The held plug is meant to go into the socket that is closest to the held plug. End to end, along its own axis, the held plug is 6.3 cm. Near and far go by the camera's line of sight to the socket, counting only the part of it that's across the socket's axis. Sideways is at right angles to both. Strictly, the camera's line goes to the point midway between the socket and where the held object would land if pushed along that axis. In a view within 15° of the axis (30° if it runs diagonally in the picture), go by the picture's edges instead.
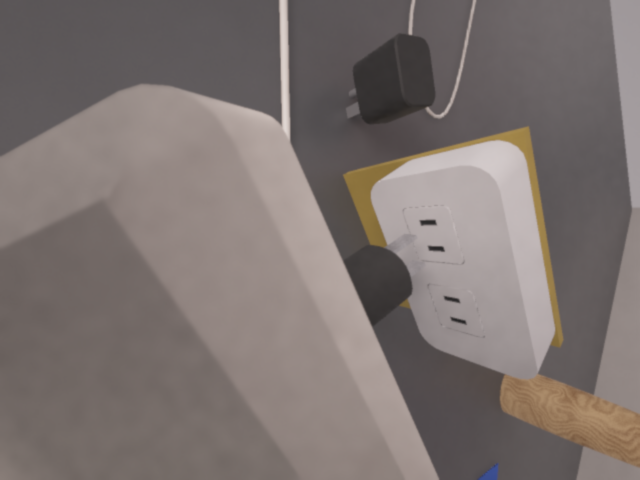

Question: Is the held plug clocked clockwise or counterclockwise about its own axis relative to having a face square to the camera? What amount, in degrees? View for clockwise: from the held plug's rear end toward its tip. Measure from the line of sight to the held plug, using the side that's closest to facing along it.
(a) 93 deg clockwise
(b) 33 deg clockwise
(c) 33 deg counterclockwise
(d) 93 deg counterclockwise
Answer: b

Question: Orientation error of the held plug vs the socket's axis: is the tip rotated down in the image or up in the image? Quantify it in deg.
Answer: down, 7 deg

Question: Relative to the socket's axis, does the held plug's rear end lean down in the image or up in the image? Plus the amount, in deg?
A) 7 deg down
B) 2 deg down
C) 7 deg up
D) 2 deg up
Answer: C

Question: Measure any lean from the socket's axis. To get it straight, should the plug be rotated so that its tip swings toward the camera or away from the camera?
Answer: Away from the camera

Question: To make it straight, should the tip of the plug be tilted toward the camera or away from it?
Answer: The tip should be tilted 6° away from the camera.

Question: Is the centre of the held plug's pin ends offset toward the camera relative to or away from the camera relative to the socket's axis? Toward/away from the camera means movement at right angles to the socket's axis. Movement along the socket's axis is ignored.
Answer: away

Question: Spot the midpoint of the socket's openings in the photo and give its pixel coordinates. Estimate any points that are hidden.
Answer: [432, 235]

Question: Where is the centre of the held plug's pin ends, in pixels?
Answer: [415, 249]

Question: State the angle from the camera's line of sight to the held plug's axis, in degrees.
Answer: 53 deg

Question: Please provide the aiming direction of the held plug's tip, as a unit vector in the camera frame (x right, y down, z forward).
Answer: [0.80, -0.47, 0.38]

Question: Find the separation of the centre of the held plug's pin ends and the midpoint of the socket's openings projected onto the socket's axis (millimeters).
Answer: 10.4 mm

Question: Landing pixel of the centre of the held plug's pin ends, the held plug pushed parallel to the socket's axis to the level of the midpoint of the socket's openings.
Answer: [428, 236]

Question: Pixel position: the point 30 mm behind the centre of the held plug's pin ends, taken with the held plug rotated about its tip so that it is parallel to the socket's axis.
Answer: [370, 292]
